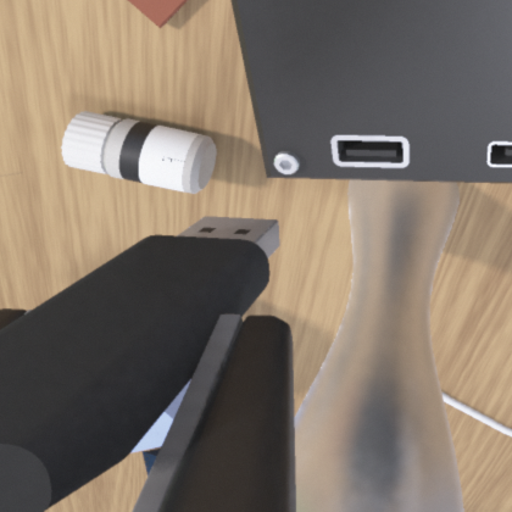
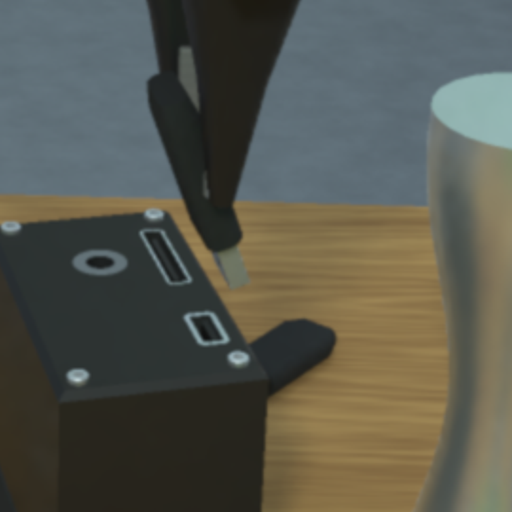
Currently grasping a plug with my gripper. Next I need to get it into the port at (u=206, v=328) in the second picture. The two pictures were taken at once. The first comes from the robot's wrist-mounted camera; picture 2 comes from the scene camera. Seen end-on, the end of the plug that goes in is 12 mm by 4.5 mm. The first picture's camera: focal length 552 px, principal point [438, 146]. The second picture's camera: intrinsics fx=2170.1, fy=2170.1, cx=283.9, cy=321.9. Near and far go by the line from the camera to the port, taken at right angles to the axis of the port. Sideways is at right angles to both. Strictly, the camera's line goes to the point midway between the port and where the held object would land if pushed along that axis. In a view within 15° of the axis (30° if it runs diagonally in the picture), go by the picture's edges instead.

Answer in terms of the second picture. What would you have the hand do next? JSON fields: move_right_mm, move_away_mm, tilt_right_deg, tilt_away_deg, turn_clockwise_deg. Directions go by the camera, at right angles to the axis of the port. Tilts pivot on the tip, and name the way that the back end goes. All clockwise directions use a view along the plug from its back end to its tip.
{"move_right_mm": -5.2, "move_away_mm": 16.2, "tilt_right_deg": 18, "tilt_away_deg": 9, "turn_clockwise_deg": 0}
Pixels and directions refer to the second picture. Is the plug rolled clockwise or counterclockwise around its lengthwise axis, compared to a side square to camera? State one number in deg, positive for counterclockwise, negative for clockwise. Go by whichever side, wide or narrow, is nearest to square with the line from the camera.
+6
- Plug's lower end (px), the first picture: [242, 230]
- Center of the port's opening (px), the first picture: [370, 151]
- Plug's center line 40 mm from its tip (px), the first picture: [43, 403]
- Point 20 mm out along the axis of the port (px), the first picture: [353, 221]
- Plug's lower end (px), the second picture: [232, 272]
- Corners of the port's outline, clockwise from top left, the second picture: [188, 316], [209, 314], [224, 340], [203, 342]
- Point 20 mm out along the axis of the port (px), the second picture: [209, 249]
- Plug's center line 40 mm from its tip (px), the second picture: [178, 120]
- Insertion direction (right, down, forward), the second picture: [-0.05, 0.88, 0.48]
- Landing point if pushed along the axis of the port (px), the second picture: [228, 365]
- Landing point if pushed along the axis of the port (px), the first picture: [281, 150]
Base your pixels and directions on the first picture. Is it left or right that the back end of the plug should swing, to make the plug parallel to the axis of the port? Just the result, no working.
Right
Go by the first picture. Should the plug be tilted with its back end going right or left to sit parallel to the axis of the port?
Right
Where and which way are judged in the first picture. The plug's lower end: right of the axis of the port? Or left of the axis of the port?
Left
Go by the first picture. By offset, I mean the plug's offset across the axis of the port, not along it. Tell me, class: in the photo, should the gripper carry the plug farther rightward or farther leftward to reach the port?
It should carry it farther rightward.
